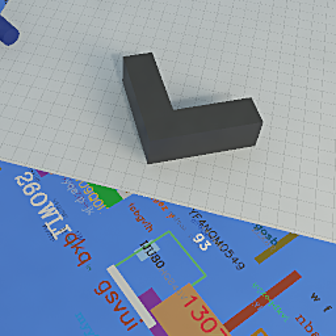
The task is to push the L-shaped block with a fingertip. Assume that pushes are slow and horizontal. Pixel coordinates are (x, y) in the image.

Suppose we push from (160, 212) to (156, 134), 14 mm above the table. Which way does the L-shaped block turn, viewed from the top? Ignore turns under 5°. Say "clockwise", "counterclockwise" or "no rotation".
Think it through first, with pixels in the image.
In the image, it goes mostly up.
The center of mass is at (176, 115).
The push's line passes left of the center of mass.
Pushing up, left of the center of mass, turns it clockwise.
Answer: clockwise
